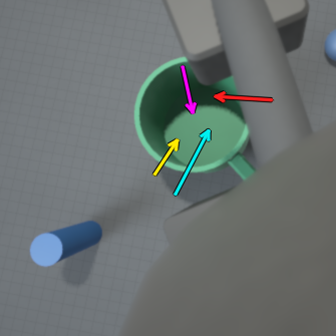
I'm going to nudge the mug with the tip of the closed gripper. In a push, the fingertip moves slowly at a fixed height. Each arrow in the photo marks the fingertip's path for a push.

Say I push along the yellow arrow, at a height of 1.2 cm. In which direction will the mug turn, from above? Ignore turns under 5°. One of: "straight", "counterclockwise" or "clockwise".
clockwise
